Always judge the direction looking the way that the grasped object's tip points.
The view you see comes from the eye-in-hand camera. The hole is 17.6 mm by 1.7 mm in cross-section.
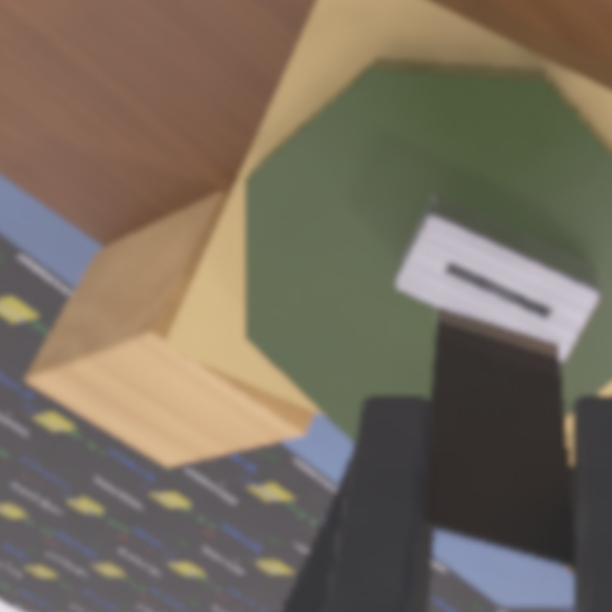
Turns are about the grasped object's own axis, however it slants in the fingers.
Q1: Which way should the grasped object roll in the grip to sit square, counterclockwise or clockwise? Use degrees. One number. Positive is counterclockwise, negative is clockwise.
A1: 20
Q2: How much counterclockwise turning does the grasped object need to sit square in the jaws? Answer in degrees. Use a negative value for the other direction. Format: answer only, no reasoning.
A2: 20
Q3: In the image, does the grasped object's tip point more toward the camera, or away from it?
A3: Away
